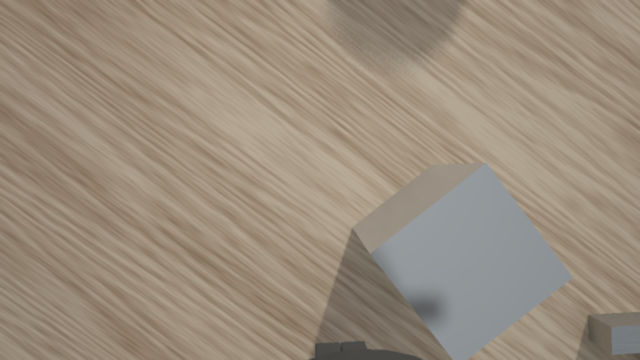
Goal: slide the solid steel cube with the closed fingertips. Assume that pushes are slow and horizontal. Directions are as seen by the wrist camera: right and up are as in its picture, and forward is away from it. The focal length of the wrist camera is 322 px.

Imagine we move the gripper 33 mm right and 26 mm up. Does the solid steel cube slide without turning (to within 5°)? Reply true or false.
true
